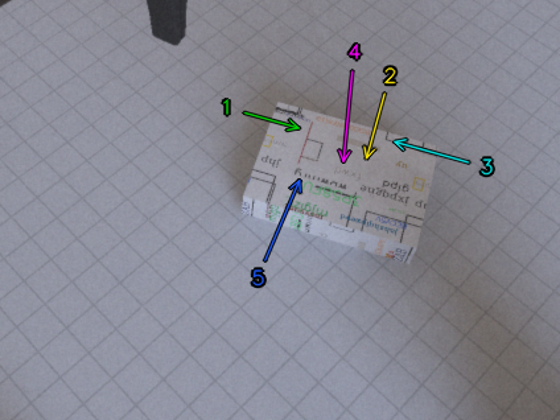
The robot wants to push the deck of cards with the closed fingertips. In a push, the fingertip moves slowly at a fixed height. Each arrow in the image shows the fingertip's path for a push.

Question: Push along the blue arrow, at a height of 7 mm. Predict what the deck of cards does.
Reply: It slides, and turns clockwise by about 25° (seen from above).
